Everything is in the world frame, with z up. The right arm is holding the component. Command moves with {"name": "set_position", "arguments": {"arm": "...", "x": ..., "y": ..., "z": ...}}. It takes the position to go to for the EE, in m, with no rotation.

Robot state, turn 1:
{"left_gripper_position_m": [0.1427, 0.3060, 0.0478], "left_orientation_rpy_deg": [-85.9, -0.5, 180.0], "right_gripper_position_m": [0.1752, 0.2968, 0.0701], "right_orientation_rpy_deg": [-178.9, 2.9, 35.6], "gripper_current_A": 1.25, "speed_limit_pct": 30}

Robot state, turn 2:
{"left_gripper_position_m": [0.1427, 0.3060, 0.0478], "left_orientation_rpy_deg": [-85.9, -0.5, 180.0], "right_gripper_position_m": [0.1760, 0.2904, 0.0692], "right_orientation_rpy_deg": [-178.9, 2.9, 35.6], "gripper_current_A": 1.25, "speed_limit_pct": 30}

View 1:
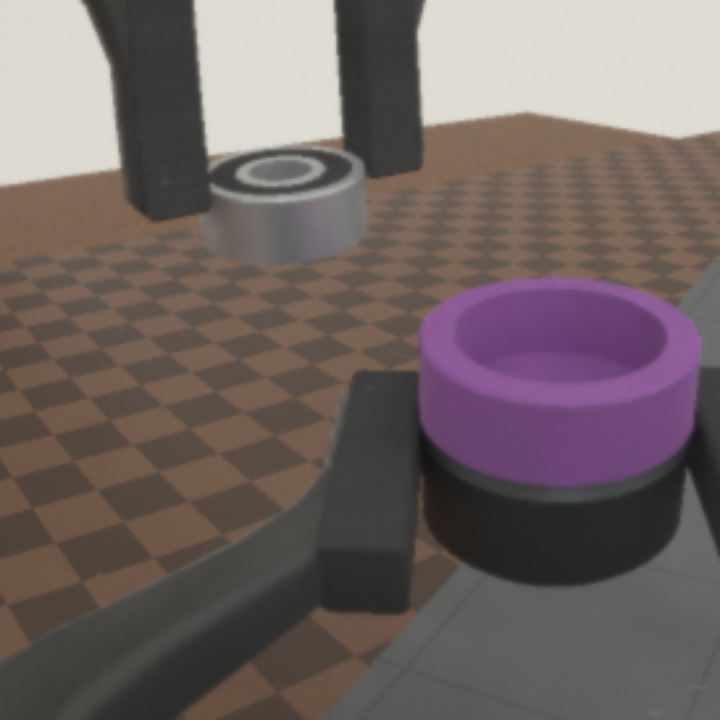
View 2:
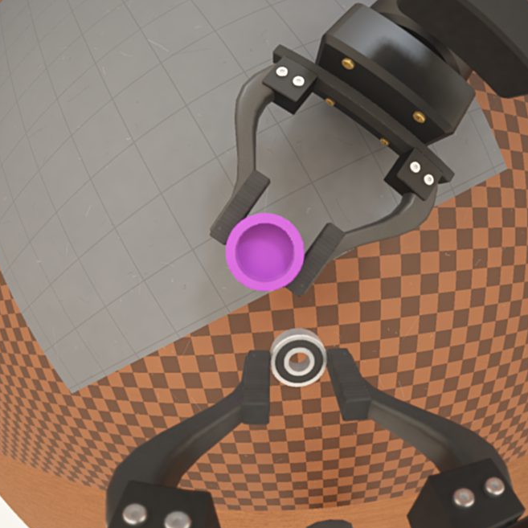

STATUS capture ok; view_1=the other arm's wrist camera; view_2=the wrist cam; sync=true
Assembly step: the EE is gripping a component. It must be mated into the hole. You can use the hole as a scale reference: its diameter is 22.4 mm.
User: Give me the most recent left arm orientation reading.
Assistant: [-85.9, -0.5, 180.0]
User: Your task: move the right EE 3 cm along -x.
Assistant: {"name": "set_position", "arguments": {"arm": "right", "x": 0.1460, "y": 0.2904, "z": 0.0692}}
